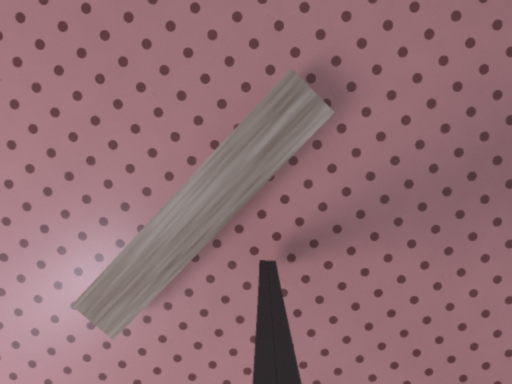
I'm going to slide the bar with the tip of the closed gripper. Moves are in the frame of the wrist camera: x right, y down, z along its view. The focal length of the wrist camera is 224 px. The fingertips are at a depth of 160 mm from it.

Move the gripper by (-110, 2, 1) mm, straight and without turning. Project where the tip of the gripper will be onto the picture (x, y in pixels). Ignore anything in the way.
(114, 271)

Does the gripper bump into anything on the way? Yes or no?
Yes

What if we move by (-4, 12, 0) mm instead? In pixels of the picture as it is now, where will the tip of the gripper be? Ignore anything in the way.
(261, 286)

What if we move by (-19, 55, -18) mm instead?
(238, 366)

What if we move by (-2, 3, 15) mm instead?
(264, 267)

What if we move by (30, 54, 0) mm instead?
(309, 345)

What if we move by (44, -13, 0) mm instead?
(328, 251)
